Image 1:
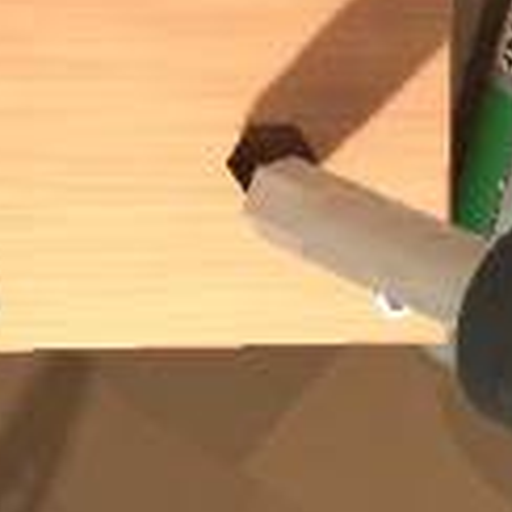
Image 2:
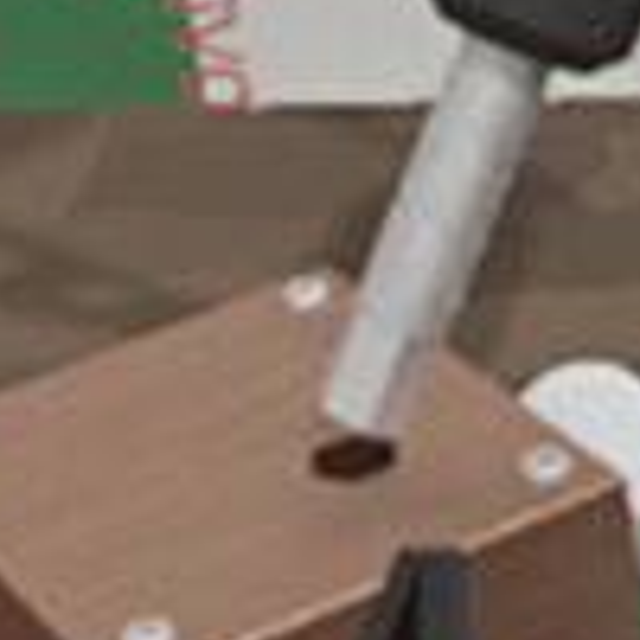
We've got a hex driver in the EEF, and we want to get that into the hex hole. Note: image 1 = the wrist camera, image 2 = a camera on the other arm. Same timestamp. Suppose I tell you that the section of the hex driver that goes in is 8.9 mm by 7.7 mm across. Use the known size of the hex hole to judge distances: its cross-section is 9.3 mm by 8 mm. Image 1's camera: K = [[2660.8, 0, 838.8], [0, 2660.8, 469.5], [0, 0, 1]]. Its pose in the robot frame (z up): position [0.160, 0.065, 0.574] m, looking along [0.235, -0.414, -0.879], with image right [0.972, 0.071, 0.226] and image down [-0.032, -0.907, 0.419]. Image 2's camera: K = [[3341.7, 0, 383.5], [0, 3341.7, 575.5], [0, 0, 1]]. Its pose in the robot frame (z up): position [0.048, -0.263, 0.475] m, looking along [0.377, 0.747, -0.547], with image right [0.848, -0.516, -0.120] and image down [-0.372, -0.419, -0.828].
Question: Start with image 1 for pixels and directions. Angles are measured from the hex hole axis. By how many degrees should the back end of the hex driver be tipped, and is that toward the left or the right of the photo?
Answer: 33.6°, toward the left.
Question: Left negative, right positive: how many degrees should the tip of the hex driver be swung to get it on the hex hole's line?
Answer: 33.6°
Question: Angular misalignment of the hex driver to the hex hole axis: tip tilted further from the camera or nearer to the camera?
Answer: nearer
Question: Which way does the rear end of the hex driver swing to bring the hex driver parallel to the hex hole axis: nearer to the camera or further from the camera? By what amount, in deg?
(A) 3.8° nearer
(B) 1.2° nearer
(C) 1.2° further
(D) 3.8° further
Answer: A
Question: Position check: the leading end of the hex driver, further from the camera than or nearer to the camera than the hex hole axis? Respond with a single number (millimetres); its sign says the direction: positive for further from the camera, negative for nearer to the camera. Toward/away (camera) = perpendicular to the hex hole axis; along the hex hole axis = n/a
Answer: +1.9
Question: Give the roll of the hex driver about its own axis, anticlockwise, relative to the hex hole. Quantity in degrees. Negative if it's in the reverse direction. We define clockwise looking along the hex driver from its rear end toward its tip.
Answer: +4.0
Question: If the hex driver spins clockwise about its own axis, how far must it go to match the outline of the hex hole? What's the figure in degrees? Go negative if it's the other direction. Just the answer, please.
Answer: +4.0
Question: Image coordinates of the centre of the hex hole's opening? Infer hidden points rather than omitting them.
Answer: (272, 163)
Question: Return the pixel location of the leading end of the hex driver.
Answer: (275, 196)
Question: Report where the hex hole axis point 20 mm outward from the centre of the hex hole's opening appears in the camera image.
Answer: (281, 230)
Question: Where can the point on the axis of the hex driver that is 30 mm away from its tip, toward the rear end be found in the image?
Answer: (470, 284)
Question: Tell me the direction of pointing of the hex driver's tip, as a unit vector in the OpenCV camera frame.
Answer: [-0.73, -0.33, 0.60]
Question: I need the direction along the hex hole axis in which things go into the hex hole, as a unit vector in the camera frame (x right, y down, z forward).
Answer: [-0.23, -0.42, 0.88]
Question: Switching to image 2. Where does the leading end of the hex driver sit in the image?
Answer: (357, 422)
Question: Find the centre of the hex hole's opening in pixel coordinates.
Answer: (353, 458)
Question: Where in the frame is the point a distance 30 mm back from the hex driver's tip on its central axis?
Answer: (480, 122)
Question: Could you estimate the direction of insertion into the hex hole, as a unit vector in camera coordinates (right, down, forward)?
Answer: [0.12, 0.83, 0.55]
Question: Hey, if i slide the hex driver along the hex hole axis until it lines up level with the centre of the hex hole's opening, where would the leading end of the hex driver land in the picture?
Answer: (363, 466)
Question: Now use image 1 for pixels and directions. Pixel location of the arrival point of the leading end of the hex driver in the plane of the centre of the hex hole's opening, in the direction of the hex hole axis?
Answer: (273, 181)
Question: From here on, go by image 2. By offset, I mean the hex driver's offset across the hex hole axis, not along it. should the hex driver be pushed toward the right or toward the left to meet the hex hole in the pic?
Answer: toward the left
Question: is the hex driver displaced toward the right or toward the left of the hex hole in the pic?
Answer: toward the right
